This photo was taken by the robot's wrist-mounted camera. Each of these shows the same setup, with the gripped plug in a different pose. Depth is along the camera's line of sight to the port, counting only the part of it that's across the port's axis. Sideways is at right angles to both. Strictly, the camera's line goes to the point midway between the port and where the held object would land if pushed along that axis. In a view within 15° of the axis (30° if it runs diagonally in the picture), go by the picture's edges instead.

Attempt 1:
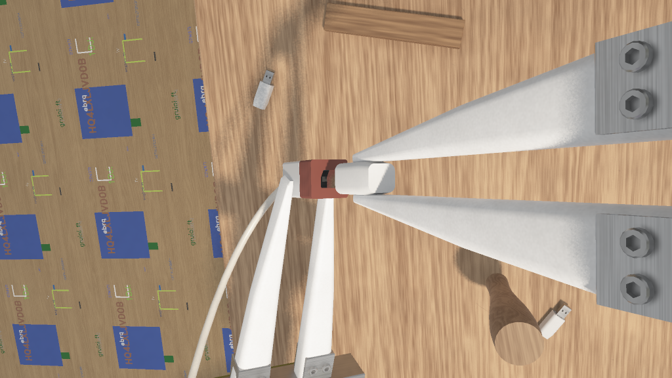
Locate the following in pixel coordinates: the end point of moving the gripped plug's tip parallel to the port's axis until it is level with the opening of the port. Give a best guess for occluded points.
(329, 178)

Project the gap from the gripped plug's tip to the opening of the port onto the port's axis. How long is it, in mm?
5.4 mm

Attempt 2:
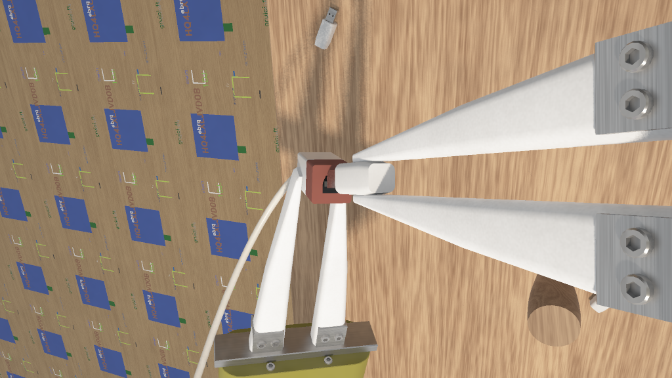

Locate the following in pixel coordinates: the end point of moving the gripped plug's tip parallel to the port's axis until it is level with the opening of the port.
(334, 178)

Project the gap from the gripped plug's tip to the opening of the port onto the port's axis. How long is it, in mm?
1.4 mm

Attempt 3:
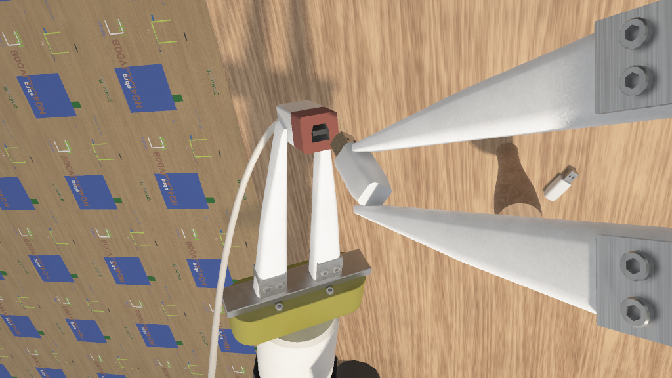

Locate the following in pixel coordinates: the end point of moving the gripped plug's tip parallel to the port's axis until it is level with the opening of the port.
(325, 131)

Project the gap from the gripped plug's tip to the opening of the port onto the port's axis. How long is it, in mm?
17.5 mm

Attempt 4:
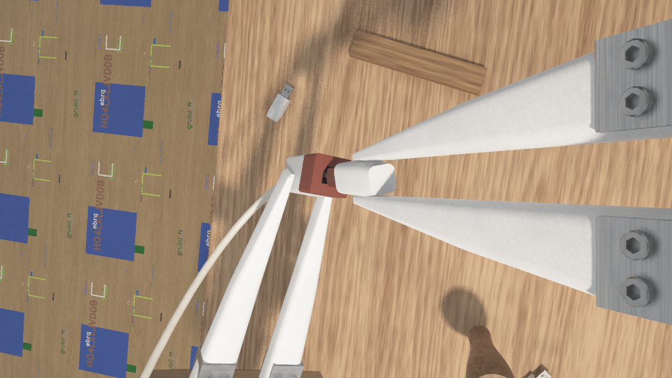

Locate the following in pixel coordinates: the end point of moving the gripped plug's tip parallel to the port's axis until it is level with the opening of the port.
(331, 175)

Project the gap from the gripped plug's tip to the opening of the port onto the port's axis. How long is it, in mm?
2.6 mm

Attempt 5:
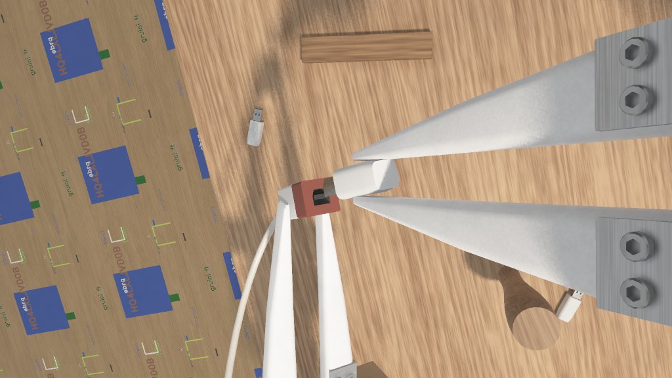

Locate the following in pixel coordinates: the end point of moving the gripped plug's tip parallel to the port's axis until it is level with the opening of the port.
(309, 192)

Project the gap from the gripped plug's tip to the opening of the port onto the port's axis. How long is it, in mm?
24.2 mm

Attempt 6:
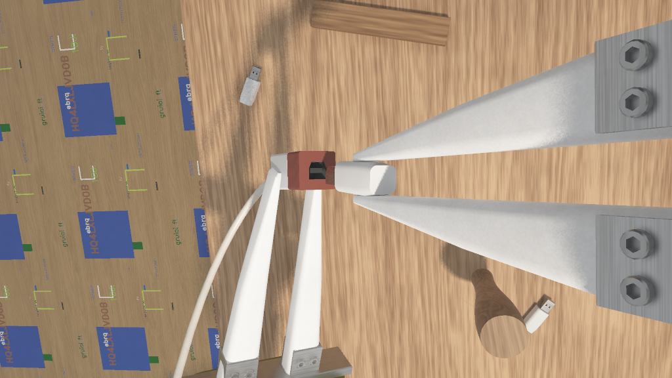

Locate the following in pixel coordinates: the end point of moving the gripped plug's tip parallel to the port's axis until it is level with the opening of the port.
(324, 175)

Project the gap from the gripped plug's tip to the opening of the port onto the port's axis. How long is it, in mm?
8.9 mm

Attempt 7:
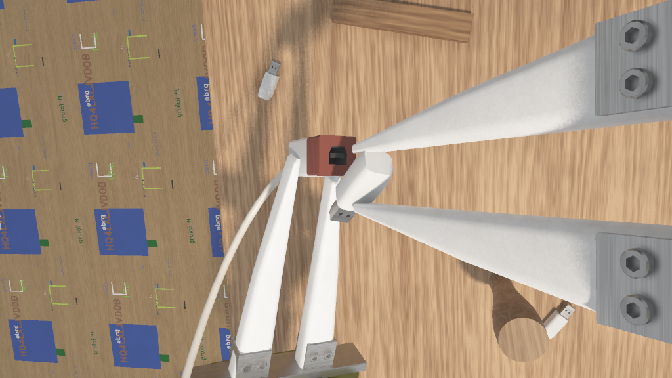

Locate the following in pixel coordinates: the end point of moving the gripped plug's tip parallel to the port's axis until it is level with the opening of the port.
(334, 213)

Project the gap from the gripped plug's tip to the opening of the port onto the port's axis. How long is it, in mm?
3.4 mm
